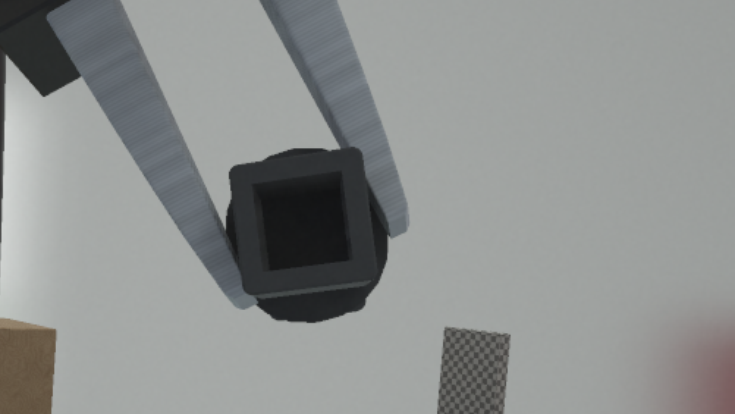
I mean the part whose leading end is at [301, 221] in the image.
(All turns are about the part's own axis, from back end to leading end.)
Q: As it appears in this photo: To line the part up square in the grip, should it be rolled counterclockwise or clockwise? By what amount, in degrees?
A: Counterclockwise, 18.7 degrees
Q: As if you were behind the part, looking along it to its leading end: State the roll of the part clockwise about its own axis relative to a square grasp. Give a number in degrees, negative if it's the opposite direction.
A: -18.7
